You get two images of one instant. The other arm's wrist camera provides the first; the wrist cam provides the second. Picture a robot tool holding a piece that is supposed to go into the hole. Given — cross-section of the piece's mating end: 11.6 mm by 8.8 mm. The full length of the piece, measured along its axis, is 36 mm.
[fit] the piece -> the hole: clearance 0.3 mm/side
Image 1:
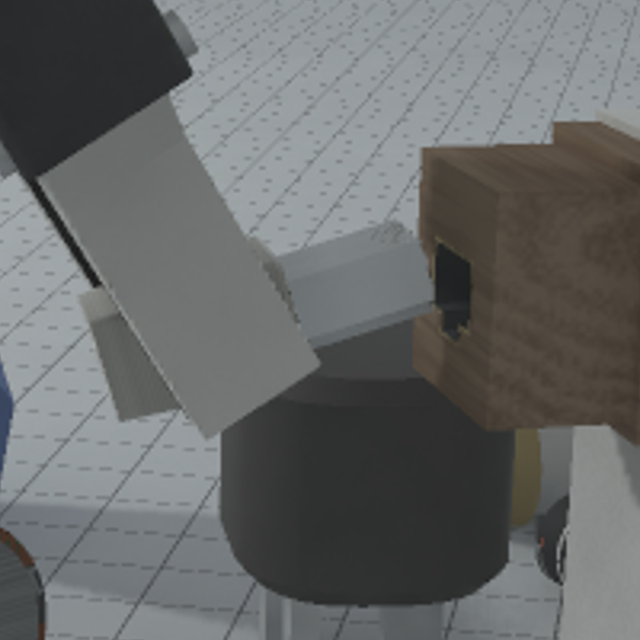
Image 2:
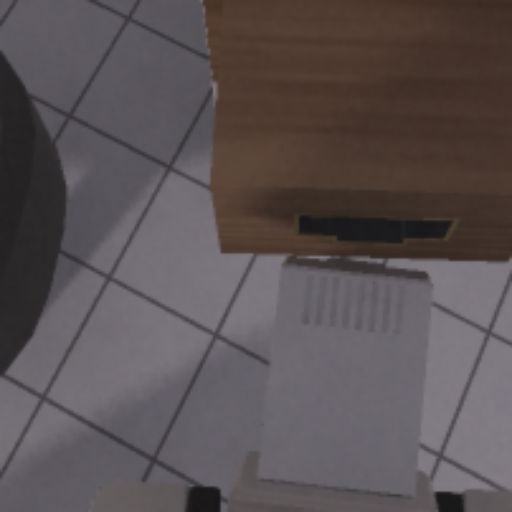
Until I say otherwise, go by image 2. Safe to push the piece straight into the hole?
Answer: No. Tilt the piece's rear end 5° right and 16° to the near side, pivoting on its tip. Move the piece 1.3 mm right and 2.9 mm to the far side. Then push it straight in.

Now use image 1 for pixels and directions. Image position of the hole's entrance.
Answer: (452, 284)

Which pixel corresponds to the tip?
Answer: (417, 257)

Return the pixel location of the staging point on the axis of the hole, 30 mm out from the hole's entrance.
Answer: (179, 295)

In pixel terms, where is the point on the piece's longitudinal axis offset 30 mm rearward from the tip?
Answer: (150, 341)

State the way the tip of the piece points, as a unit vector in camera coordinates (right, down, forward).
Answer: [0.95, -0.30, 0.05]

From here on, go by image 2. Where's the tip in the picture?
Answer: (357, 267)

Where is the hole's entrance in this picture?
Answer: (373, 227)

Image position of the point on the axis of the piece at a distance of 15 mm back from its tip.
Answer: (336, 478)

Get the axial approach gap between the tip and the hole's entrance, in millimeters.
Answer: 3.7 mm

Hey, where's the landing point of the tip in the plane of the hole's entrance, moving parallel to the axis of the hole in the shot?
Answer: (358, 219)

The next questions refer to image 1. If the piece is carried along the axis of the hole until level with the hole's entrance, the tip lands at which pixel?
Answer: (449, 256)
